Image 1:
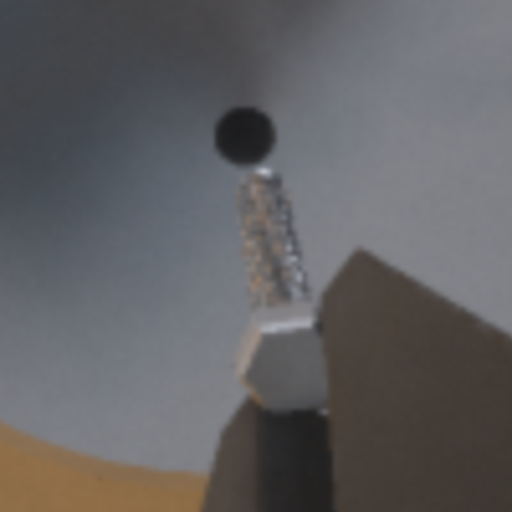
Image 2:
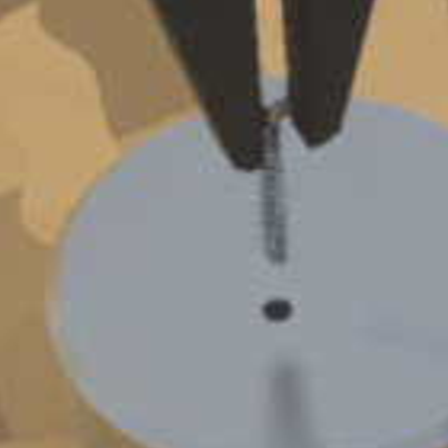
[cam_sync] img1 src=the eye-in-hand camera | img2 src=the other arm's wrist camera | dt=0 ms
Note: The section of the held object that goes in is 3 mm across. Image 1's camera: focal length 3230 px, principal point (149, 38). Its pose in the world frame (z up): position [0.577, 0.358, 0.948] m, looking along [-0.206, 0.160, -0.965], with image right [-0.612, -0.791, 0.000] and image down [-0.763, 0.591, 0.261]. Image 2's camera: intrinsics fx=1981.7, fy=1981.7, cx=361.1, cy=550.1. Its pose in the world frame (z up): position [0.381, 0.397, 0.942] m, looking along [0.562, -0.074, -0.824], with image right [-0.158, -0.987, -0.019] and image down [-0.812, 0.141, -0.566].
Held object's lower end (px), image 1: (261, 195)
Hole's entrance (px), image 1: (245, 136)
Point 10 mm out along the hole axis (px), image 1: (250, 190)
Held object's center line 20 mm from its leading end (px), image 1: (286, 331)
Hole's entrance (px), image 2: (277, 310)
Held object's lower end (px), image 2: (276, 256)
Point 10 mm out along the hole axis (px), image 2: (272, 249)
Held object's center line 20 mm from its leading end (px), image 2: (267, 125)
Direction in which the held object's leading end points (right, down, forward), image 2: [0.01, 0.54, 0.84]
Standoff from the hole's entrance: 9.6 mm
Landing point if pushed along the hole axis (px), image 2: (280, 314)
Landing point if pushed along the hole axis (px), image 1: (256, 143)

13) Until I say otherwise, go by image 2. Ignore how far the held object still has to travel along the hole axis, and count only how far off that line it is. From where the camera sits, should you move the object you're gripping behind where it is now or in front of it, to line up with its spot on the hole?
Behind

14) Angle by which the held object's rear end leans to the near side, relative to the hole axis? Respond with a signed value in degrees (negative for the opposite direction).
1.9

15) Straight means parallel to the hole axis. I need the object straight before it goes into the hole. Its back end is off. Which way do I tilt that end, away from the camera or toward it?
Away from the camera.

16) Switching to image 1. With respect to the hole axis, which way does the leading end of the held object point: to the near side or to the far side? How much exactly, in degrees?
Near side, 1.4°
